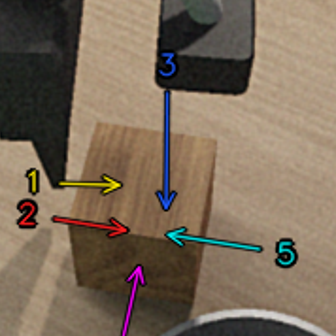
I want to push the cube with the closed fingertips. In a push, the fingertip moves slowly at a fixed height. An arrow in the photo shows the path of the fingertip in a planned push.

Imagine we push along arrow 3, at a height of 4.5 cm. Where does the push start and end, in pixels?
From [167, 92] to [166, 208]

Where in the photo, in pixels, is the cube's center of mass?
[145, 214]

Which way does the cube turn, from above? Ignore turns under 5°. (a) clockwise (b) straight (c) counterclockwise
a
